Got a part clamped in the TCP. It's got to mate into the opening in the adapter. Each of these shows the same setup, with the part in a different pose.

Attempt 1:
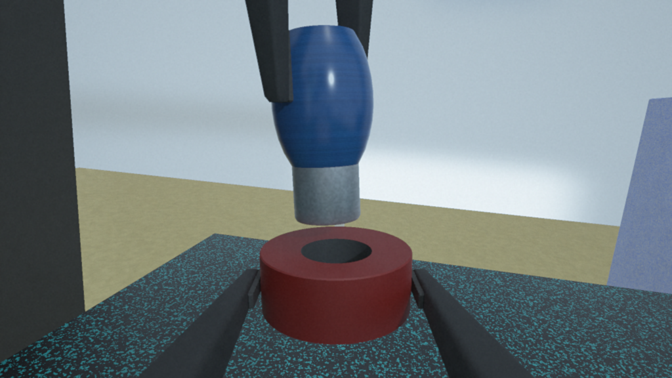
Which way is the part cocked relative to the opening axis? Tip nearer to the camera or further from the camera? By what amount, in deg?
2° nearer
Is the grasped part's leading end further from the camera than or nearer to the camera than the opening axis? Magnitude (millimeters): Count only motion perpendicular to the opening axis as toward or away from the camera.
1.7 mm further
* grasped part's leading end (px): (327, 217)
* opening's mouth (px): (336, 249)

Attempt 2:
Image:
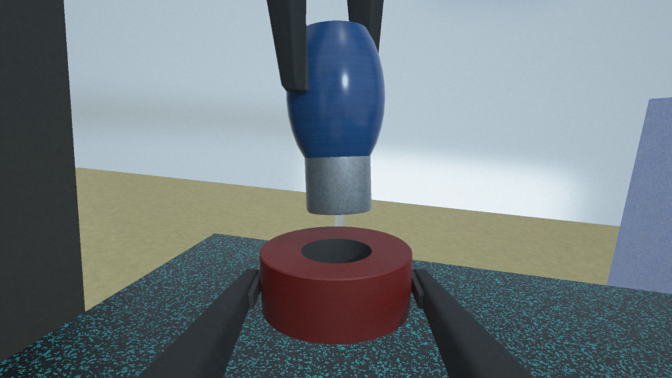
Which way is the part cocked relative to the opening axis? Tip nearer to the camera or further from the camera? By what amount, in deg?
6° nearer
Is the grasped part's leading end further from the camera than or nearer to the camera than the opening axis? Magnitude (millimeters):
3.1 mm further
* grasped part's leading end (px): (339, 210)
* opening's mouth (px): (336, 249)

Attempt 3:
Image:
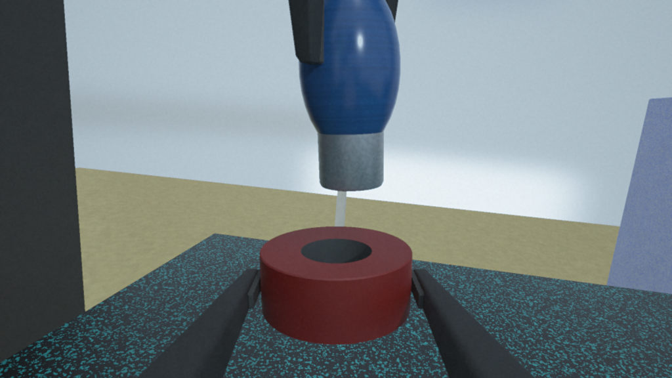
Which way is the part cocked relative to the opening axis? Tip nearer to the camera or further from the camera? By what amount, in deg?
3° further
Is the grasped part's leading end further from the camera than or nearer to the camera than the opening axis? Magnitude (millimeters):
7.3 mm further
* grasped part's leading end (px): (351, 184)
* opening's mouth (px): (336, 249)
